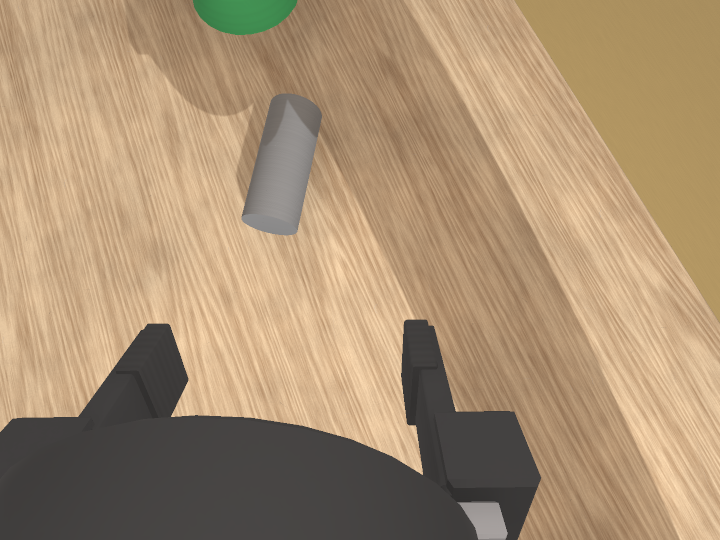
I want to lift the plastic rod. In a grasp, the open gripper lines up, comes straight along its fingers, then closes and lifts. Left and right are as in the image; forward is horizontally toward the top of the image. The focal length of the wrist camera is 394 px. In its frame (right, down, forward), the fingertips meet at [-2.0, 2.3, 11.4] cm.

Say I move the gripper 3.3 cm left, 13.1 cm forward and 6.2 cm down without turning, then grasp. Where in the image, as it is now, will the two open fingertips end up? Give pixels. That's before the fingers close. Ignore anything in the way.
[197, 100] and [320, 97]

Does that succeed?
No.
